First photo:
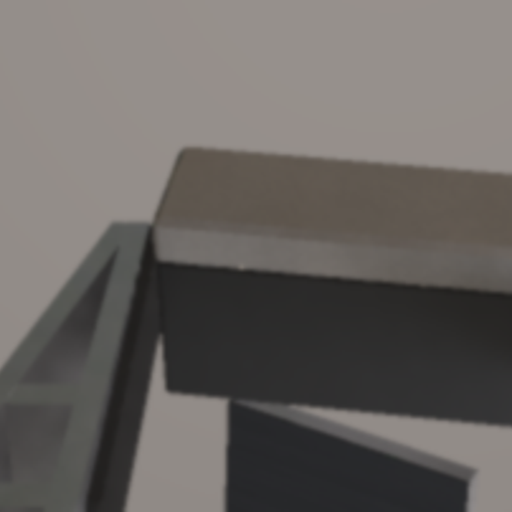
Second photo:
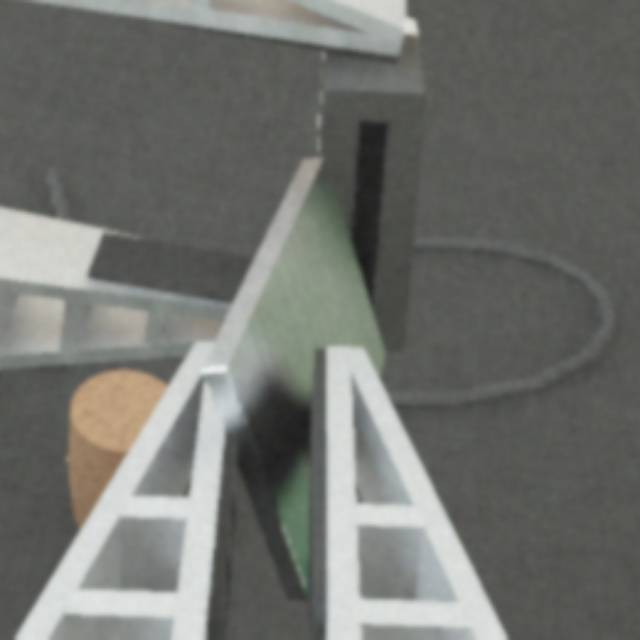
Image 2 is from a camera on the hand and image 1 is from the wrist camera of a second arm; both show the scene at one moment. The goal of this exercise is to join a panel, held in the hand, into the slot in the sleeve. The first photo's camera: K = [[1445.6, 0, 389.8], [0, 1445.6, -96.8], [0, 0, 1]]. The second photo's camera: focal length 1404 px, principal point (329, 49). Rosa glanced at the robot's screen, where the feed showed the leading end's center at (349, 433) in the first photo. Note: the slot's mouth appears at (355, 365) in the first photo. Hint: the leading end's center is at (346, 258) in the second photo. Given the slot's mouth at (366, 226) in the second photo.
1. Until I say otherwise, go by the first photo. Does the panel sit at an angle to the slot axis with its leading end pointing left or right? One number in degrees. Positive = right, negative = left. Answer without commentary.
2
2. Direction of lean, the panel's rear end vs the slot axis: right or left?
left
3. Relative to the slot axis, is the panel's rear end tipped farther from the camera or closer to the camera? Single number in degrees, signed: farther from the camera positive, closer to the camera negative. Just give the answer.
-13
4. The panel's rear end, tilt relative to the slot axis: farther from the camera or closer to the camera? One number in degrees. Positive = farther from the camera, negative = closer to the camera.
-13
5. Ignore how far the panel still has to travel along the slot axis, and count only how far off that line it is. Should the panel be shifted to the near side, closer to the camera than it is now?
No
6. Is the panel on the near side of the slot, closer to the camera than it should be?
Yes
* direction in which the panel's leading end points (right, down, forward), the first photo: [0.06, -0.96, -0.26]
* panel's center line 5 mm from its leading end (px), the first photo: (347, 471)
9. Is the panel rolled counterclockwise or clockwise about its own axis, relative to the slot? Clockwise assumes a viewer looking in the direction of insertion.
counterclockwise
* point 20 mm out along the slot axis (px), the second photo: (371, 316)
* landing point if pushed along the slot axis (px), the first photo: (350, 384)
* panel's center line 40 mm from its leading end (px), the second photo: (265, 471)
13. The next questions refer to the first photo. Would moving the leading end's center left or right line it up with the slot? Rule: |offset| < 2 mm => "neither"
neither
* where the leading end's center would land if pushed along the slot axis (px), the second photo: (345, 227)
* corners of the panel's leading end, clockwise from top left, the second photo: (303, 158), (324, 155), (386, 353), (366, 355)
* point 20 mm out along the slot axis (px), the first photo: (354, 490)
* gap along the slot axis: 7.5 mm
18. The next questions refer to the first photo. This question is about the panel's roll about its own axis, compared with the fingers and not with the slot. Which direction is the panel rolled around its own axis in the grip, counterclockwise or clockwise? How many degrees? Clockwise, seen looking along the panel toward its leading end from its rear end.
counterclockwise, 19°
